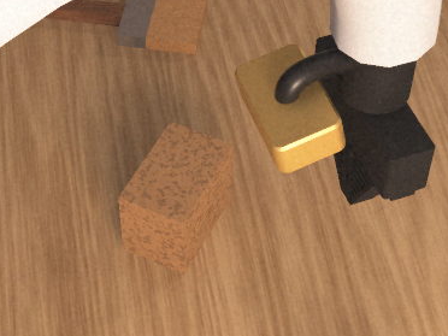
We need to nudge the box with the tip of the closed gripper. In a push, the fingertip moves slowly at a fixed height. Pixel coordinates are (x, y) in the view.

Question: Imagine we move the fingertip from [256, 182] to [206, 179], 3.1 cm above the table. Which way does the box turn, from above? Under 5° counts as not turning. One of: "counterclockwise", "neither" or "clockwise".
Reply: counterclockwise
